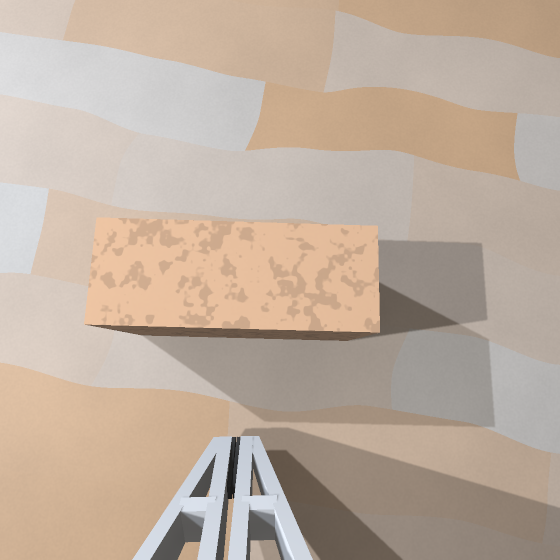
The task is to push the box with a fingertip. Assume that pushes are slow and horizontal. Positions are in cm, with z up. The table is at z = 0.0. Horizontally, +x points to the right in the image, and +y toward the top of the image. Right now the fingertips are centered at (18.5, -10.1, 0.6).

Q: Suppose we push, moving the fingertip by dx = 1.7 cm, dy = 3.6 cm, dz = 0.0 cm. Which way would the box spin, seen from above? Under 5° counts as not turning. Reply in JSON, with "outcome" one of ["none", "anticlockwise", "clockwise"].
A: {"outcome": "anticlockwise"}
